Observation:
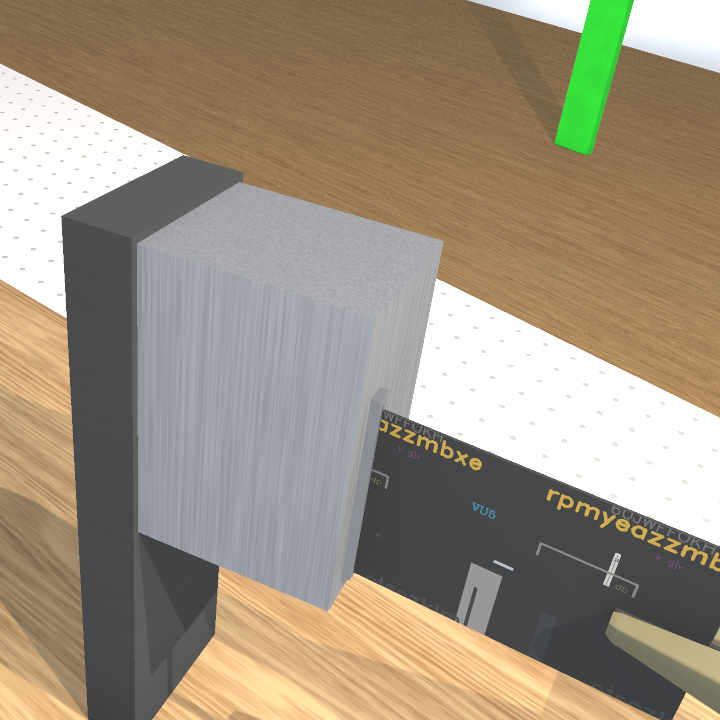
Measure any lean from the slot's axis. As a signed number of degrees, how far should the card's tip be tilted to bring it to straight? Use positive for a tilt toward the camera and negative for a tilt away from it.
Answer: +3°
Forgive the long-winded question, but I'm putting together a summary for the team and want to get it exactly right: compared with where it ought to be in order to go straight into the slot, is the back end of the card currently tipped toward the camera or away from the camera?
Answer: Toward
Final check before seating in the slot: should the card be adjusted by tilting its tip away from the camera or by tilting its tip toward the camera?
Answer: It should be adjusted by tilting its tip 3° toward the camera.
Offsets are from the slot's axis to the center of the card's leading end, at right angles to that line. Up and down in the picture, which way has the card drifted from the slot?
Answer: Down
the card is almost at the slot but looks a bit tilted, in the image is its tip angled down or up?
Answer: its tip is angled up.
